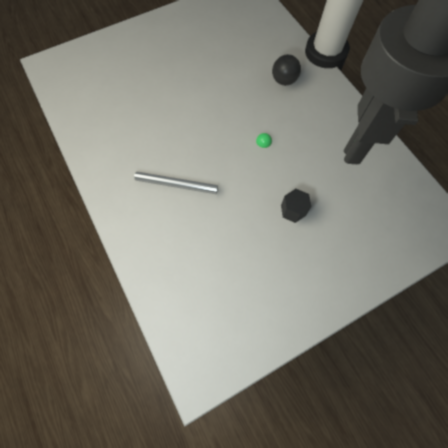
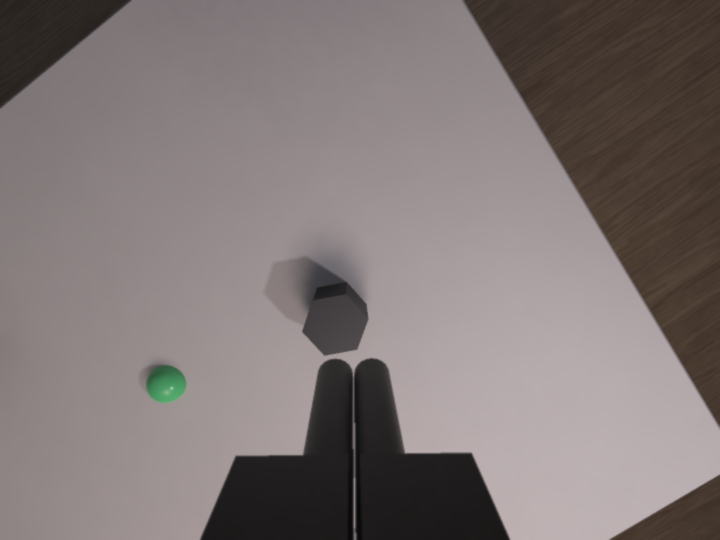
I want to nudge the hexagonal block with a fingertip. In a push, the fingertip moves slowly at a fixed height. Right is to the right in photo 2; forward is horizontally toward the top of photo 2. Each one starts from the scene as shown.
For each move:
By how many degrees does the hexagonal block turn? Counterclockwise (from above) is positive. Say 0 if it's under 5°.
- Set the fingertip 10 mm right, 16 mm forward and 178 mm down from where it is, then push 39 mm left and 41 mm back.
49
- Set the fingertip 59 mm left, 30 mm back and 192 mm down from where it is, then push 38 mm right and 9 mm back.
27
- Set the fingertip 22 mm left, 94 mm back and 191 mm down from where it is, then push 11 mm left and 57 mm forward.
-38
